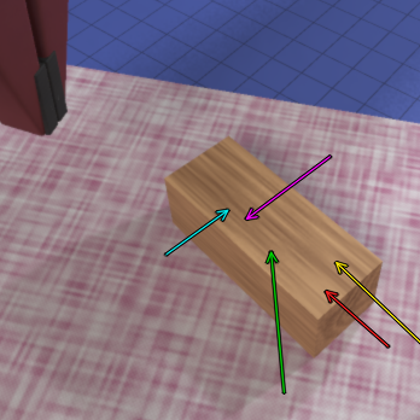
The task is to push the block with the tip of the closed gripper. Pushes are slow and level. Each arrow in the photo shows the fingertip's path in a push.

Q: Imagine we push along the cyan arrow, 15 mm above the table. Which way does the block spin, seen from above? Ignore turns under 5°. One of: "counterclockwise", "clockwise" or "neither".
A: clockwise
